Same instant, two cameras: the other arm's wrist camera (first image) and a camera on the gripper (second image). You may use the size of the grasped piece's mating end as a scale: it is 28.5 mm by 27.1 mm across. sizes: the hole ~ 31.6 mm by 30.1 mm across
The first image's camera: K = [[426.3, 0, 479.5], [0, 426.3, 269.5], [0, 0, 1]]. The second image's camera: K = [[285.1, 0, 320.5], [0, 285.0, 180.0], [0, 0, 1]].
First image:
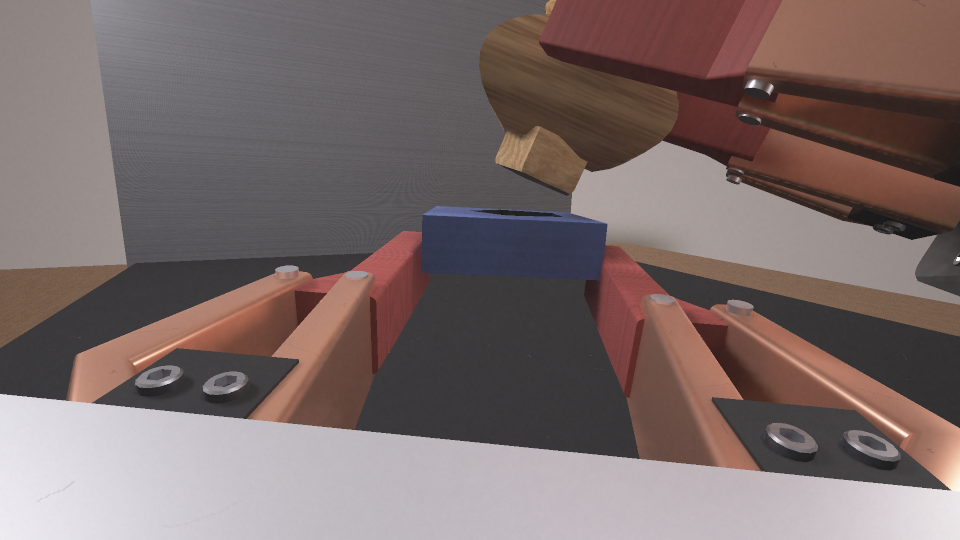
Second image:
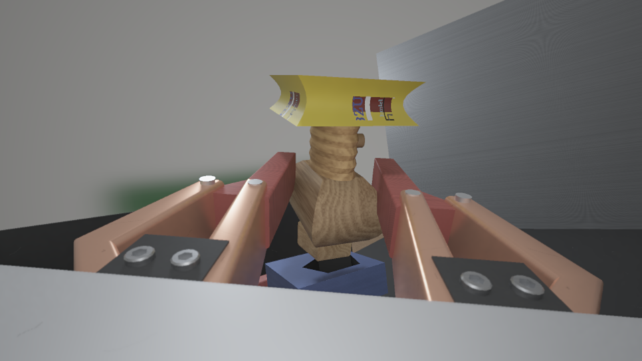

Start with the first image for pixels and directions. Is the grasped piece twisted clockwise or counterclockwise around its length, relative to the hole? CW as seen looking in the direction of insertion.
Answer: Clockwise
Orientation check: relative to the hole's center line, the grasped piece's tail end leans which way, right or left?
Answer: Right
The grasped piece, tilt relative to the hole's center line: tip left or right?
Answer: Left
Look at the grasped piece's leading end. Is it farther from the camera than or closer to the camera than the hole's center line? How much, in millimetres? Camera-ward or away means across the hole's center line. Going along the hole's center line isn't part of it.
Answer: Closer, 4.1 mm
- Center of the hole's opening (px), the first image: (518, 213)
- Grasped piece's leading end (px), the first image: (535, 180)
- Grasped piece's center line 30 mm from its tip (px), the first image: (576, 90)
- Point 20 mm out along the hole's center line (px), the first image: (522, 152)
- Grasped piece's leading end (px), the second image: (325, 246)
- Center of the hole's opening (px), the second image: (331, 262)
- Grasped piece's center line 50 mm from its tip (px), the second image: (331, 154)
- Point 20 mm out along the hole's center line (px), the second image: (327, 226)
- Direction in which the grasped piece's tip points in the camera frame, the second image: [-0.05, 0.94, 0.33]
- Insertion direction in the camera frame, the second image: [0.11, 0.99, 0.01]
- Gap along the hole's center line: 10.9 mm
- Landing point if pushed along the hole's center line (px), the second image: (328, 266)
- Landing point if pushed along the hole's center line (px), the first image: (533, 214)
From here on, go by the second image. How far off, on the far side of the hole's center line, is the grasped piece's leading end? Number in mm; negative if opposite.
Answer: -6.1
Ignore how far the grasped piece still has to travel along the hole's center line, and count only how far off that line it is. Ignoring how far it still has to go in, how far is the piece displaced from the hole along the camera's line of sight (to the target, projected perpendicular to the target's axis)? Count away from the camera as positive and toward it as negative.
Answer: -6.1 mm
